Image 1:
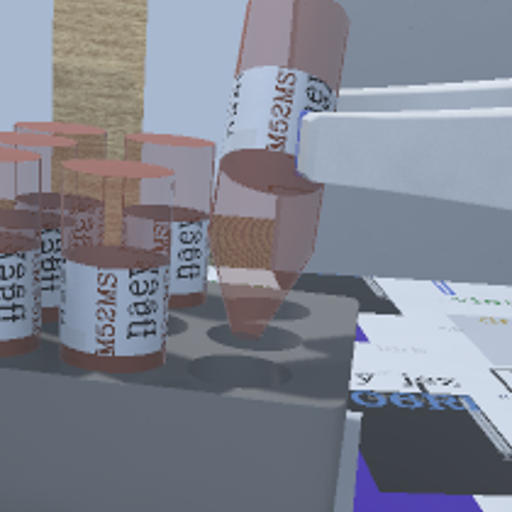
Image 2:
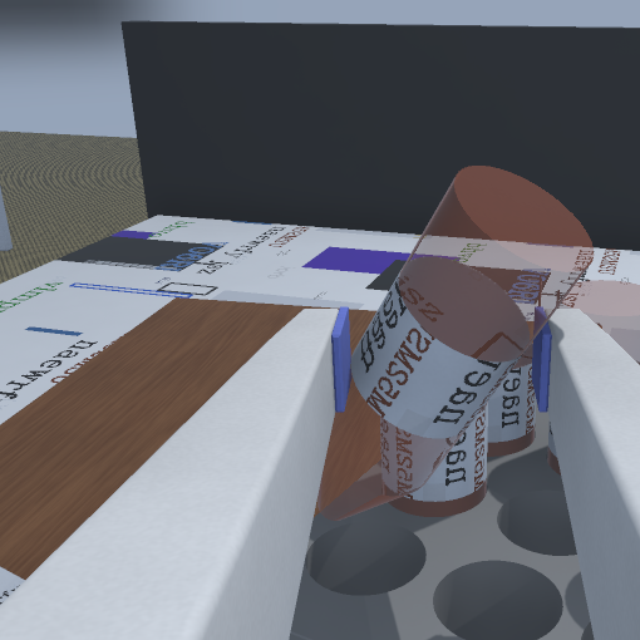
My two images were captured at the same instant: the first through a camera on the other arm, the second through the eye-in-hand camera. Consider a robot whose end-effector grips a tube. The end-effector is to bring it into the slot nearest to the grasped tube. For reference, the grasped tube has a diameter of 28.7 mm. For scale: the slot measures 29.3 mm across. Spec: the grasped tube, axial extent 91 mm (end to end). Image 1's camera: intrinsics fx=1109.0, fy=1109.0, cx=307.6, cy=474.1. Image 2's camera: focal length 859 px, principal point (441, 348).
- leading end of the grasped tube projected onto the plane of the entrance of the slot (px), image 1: (241, 380)
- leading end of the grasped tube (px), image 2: (332, 508)
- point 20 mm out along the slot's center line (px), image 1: (245, 299)

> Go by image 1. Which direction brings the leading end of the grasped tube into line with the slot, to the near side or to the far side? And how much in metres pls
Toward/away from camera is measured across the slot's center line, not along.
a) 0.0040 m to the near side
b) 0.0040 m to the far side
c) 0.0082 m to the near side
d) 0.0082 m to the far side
d
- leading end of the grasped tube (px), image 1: (245, 336)
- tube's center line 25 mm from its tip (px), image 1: (260, 246)
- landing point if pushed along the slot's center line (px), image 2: (334, 550)

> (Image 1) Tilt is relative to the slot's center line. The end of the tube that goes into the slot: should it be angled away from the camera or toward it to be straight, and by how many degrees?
Away from the camera, 31°

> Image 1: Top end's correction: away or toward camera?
toward
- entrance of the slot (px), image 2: (366, 556)
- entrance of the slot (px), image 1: (239, 370)
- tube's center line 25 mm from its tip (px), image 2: (374, 444)
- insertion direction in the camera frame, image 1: [-0.10, 0.92, 0.39]
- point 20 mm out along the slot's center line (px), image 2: (363, 485)
